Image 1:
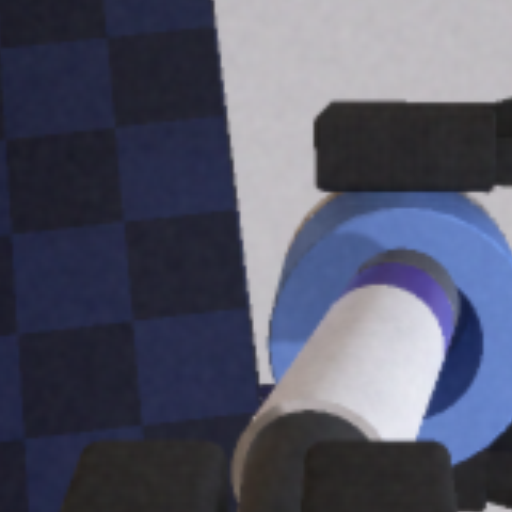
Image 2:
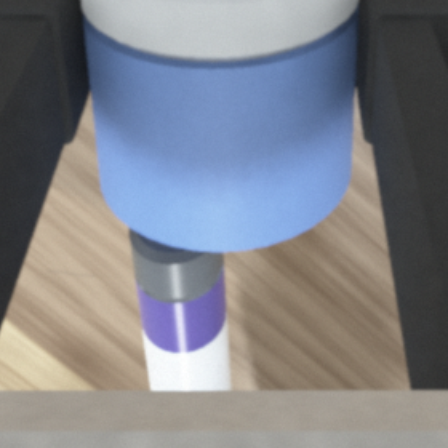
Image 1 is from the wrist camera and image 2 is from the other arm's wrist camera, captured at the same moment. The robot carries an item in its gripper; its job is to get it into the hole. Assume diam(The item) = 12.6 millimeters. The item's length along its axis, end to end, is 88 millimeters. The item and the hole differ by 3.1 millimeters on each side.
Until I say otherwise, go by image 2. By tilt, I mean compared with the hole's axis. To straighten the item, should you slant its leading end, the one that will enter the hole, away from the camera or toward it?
away
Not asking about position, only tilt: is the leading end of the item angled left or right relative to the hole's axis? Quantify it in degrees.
1.2° left
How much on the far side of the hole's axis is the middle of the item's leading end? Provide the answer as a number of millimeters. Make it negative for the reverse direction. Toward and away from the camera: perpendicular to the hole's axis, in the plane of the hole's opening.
+1.2
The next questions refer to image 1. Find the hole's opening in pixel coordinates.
(403, 345)
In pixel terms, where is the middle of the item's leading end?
(403, 303)
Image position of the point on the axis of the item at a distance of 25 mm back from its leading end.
(373, 360)
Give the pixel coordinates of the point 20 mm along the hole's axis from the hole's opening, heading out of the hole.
(408, 391)
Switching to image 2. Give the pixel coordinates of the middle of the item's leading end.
(174, 220)
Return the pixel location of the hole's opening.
(226, 163)
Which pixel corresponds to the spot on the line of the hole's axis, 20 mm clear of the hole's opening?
(230, 281)
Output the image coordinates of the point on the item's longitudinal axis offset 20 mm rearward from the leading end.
(184, 314)
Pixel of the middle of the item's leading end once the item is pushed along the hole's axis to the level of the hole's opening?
(171, 162)
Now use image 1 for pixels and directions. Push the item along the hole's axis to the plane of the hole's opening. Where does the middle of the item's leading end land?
(401, 285)
